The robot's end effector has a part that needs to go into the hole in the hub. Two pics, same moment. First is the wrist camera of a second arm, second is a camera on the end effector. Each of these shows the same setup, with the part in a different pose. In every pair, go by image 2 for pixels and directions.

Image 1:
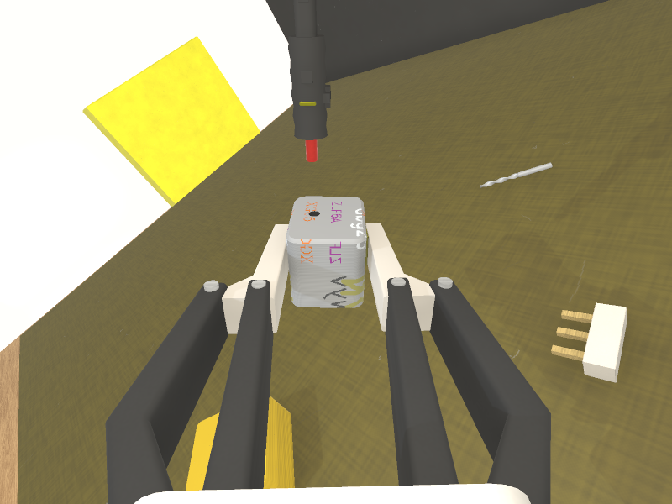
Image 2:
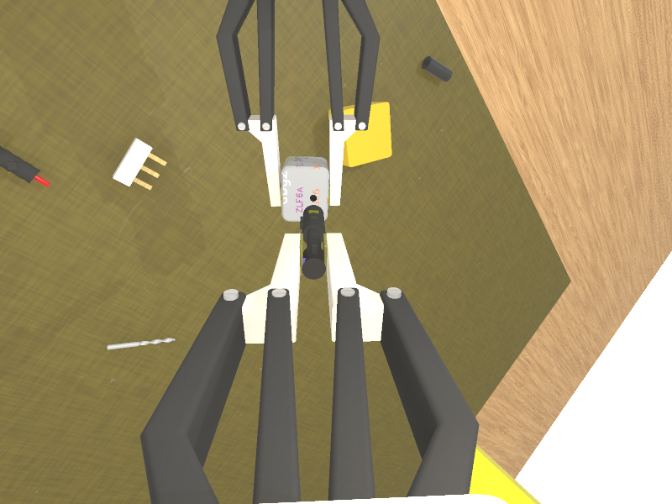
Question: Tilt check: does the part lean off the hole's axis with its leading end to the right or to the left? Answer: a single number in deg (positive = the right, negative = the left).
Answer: 0.0
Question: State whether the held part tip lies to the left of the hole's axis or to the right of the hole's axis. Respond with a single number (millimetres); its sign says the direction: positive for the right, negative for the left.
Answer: 0
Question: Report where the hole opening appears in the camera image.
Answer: (313, 198)
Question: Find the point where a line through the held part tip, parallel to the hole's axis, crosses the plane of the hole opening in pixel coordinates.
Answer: (313, 198)
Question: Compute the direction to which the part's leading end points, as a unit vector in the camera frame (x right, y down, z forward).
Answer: [-0.05, -0.43, 0.90]

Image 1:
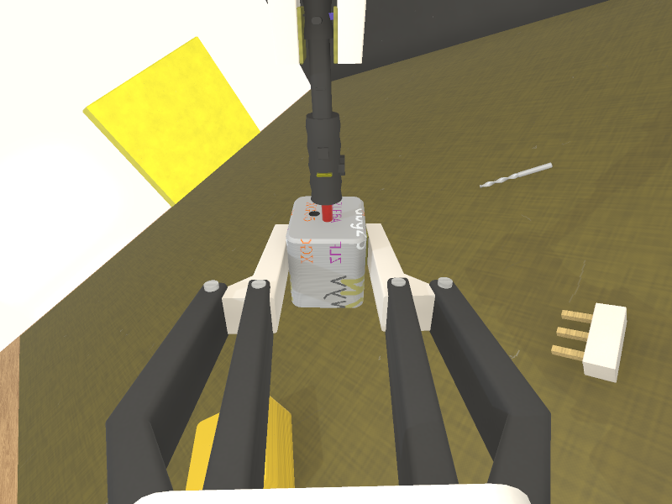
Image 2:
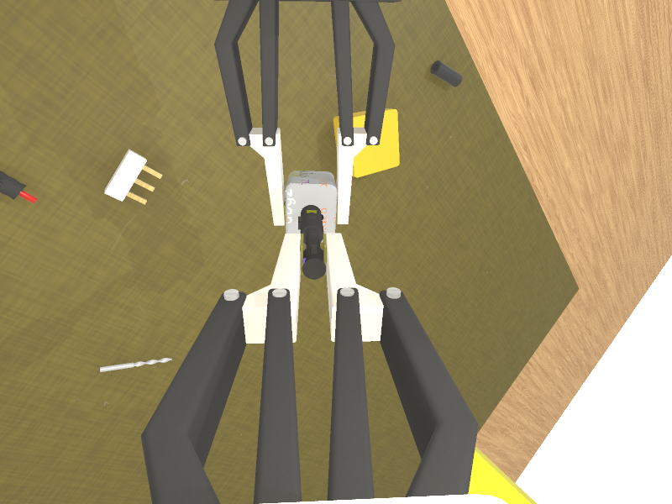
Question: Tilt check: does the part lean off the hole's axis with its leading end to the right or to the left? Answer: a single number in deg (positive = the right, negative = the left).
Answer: -1.3
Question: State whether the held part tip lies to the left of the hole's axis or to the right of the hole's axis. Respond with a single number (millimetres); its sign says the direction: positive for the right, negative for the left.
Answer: -6
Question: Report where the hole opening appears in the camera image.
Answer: (319, 217)
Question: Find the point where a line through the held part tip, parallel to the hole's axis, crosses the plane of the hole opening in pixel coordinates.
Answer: (310, 209)
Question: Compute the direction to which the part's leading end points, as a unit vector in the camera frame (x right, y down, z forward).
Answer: [-0.08, -0.43, 0.90]

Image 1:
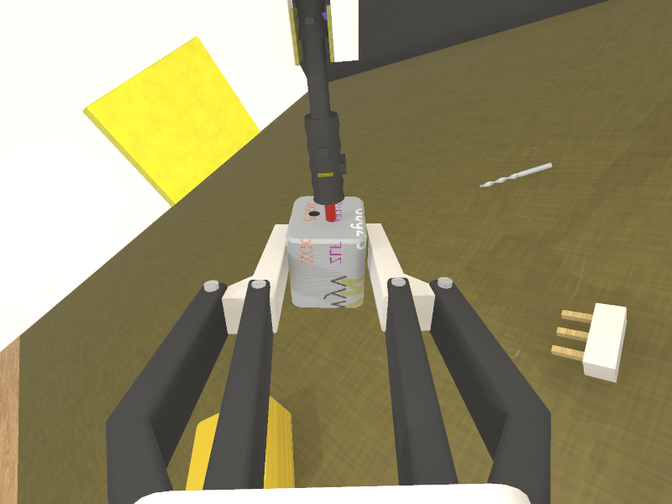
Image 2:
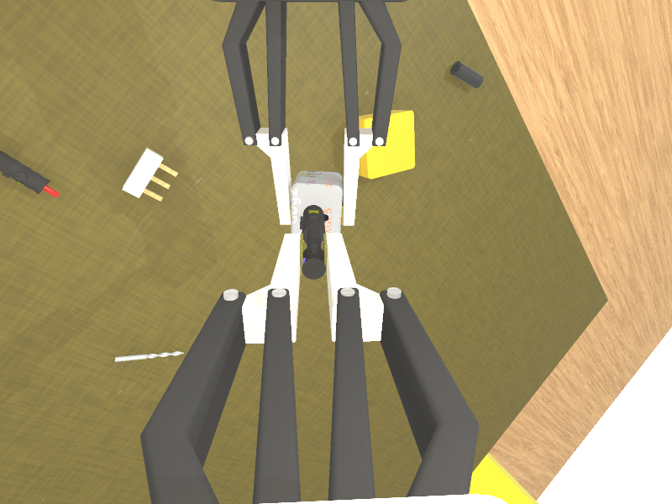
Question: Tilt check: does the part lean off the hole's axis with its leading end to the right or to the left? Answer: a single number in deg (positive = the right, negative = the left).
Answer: -4.1
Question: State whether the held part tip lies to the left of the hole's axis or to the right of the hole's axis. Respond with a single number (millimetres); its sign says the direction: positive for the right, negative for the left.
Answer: -8
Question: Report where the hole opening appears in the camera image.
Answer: (324, 217)
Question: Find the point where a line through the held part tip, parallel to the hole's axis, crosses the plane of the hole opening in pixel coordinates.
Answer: (313, 209)
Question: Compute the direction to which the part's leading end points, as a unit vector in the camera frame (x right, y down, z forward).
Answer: [-0.05, -0.43, 0.90]

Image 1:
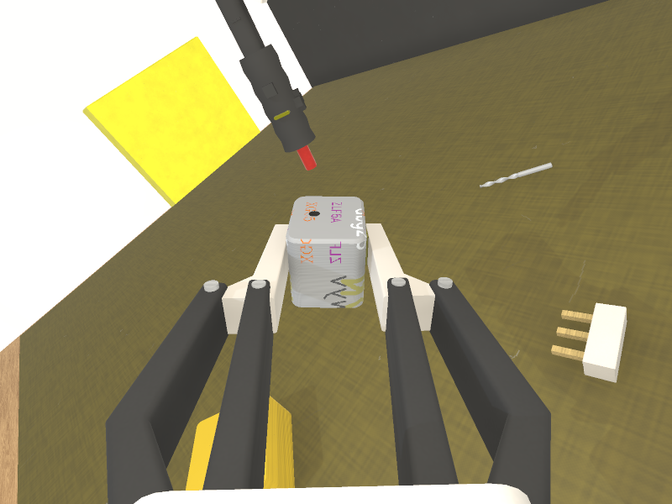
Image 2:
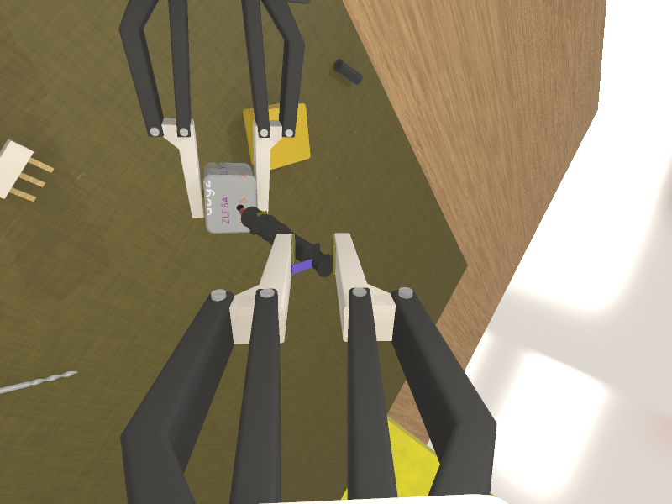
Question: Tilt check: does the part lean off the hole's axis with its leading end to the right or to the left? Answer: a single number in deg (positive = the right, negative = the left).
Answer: -22.6
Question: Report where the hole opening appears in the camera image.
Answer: (240, 207)
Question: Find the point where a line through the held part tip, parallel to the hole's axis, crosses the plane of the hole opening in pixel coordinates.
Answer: (239, 199)
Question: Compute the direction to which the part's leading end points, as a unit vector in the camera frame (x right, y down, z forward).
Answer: [-0.65, -0.38, 0.66]
